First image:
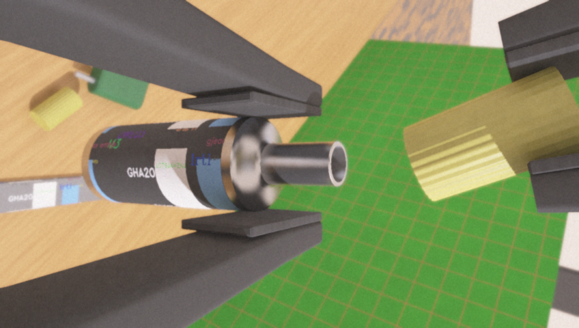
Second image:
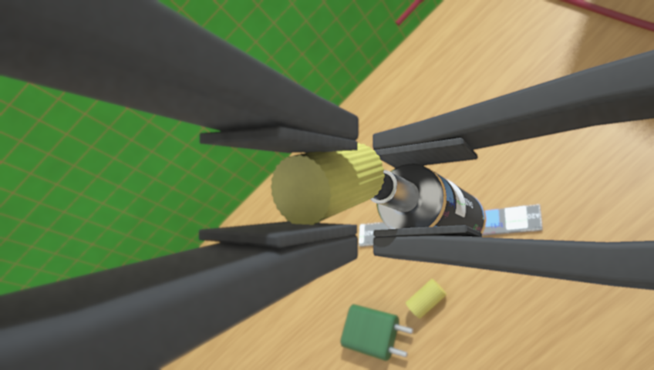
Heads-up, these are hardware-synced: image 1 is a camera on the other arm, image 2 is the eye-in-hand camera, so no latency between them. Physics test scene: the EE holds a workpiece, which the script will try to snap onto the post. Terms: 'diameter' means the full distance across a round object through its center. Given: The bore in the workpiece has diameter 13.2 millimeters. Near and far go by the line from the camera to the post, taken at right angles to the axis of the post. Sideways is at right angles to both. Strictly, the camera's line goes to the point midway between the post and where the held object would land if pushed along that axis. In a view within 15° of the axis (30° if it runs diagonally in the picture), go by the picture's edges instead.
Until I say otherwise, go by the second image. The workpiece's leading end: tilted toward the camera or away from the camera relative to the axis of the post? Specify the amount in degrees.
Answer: away, 8.8 degrees

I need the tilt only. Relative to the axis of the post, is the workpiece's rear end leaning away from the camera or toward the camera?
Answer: toward

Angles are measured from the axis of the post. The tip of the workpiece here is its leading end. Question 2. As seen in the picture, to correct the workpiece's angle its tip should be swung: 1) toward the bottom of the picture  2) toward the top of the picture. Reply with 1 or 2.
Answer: 1

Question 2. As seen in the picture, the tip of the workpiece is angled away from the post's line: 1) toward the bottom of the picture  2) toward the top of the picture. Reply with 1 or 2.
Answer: 2

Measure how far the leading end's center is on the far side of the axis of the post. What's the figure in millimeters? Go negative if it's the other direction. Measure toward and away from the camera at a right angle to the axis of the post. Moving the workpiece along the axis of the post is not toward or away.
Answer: -1.9

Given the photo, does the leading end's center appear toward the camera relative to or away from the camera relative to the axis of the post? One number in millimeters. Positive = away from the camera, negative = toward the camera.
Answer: -1.9

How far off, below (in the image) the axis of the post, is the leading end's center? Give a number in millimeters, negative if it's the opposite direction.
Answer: -0.9
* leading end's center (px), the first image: (420, 163)
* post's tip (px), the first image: (338, 163)
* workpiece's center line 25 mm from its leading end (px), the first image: (544, 117)
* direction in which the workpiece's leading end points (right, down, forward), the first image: [-0.81, 0.35, 0.46]
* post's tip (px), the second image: (380, 186)
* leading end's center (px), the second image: (357, 172)
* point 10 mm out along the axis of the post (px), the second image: (366, 180)
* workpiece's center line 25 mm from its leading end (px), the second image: (310, 187)
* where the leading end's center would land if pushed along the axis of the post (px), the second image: (386, 185)
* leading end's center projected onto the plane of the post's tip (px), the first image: (335, 163)
